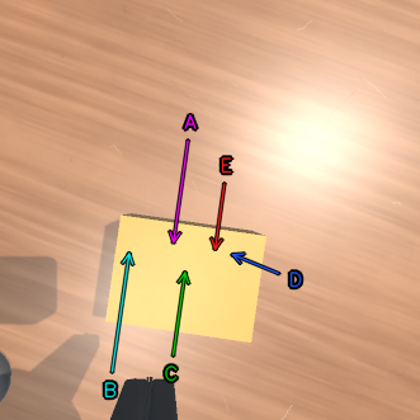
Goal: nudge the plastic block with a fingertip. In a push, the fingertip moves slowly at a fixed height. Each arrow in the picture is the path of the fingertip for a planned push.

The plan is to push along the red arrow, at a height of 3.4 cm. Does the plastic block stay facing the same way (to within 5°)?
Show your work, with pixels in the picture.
The push goes from (224, 183) to (215, 249).
In the picture, it goes mostly down.
The center of mass is at (185, 271).
The push's line passes right of the center of mass.
Pushing down, right of the center of mass, turns it clockwise.
Answer: No.
